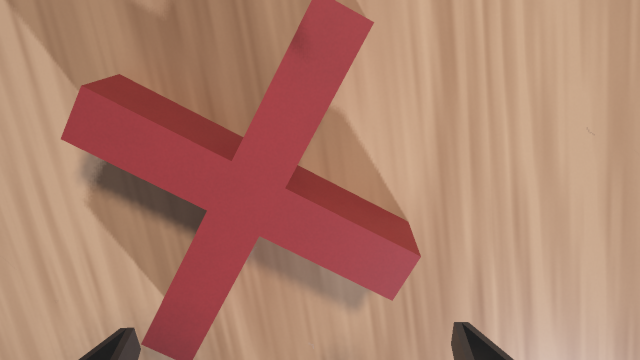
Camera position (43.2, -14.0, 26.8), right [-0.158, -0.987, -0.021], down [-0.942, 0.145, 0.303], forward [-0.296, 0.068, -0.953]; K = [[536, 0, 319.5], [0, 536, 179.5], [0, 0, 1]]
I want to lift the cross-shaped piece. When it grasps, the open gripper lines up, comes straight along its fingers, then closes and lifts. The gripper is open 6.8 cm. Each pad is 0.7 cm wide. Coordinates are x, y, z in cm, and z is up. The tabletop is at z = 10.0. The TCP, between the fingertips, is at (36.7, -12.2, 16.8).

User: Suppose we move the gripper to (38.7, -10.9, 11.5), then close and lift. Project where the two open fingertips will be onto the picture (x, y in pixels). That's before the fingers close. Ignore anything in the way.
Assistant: (140, 181) and (364, 175)

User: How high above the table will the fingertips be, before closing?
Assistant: 1.5 cm

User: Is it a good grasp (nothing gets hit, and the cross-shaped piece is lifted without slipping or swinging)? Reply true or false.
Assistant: true

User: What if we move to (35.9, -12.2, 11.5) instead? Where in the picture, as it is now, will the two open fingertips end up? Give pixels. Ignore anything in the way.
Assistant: (202, 259) and (417, 254)
